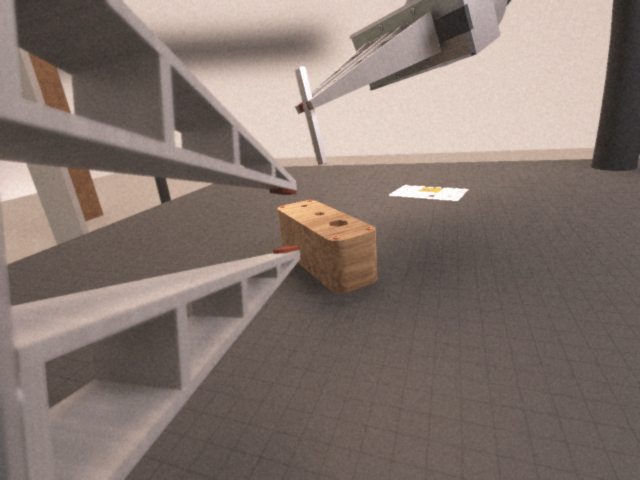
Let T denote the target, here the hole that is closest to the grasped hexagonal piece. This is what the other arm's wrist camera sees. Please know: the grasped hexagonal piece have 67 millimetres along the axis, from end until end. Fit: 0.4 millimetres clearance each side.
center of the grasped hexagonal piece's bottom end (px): [322, 164]
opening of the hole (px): [319, 213]
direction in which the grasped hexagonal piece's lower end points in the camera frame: [0.24, 0.93, 0.27]
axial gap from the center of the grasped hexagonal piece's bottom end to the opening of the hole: 39.2 mm
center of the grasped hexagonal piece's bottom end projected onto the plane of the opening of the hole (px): [326, 214]
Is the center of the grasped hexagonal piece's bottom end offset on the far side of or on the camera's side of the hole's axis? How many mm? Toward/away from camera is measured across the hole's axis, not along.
Can't tell exactly from this view: somewhere between 8.0 mm to the camera's side and 4.0 mm to the far side. I'd look again from closer, or from another side.
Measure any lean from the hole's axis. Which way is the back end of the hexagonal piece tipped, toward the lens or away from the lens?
Away from the lens
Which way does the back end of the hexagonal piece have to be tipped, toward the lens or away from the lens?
Toward the lens
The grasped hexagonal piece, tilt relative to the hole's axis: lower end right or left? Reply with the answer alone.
right
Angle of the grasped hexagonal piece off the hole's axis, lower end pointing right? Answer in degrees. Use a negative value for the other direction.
9
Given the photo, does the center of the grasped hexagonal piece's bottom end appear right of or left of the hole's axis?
right
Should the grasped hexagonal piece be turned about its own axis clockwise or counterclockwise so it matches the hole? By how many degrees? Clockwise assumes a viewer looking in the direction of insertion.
Hard to tell from this view: somewhere between 21° clockwise and 21° counterclockwise. A closer look or another angle would help.
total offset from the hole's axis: 6.7 mm
